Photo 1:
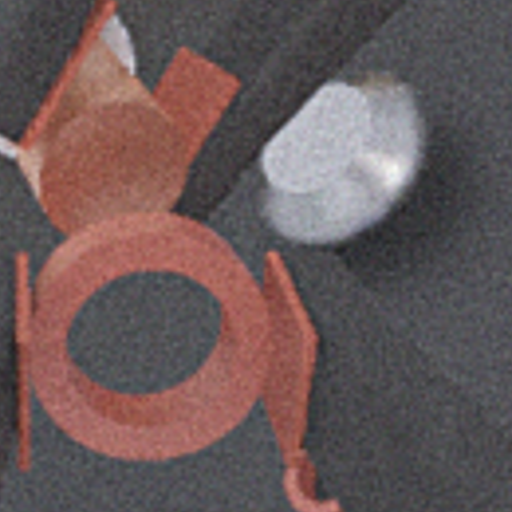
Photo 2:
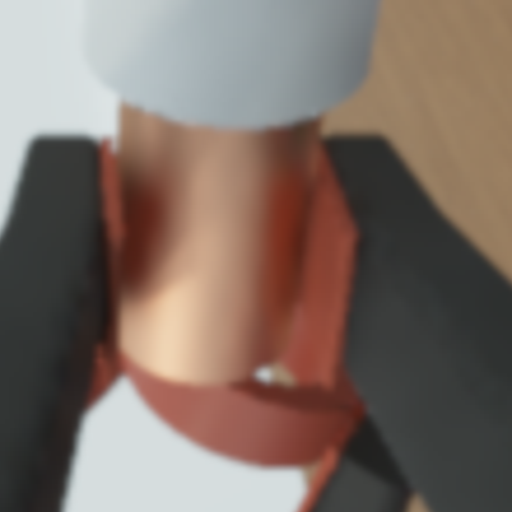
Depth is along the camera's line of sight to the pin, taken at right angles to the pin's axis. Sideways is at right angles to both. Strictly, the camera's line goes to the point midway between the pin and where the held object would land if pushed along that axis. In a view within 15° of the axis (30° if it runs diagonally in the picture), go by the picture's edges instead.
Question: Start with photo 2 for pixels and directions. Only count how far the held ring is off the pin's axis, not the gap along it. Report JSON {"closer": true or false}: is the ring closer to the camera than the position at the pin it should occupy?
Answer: {"closer": false}
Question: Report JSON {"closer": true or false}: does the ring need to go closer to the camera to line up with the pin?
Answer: {"closer": true}
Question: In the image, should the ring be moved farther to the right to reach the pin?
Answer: No
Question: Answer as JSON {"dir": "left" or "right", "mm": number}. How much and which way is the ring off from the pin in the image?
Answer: {"dir": "right", "mm": 7.3}
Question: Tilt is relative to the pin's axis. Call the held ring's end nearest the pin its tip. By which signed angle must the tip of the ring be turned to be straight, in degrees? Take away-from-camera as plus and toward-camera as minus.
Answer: -7°
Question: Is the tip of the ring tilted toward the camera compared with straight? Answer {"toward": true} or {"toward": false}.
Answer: {"toward": false}
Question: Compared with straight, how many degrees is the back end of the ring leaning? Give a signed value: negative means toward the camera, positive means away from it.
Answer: -7°
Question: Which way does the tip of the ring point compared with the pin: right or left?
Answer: Right
